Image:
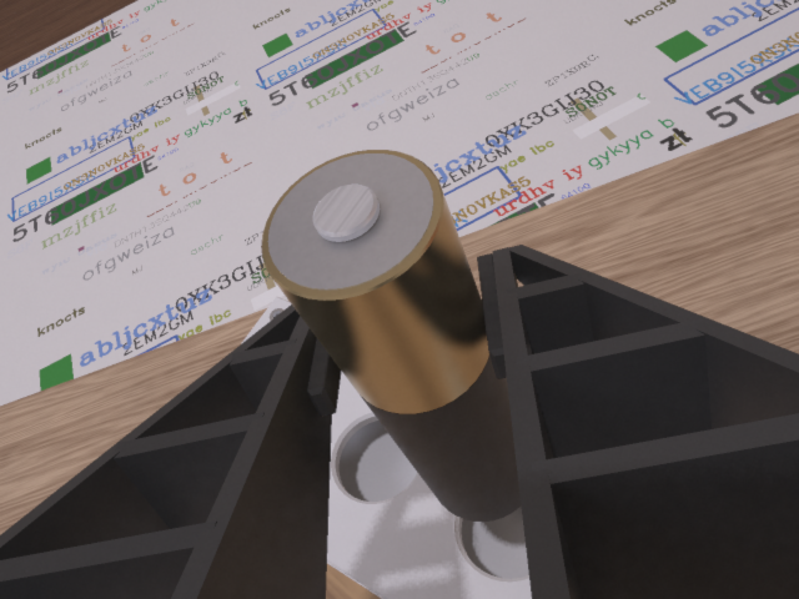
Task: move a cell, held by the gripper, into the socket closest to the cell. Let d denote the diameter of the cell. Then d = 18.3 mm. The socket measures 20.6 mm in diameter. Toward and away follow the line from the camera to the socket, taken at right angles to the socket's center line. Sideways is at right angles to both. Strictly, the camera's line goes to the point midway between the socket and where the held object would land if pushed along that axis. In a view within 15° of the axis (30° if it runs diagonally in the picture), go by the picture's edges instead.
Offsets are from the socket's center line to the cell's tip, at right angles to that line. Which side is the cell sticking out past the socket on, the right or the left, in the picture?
right
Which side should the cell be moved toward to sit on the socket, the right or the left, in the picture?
left
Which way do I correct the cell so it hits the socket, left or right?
left
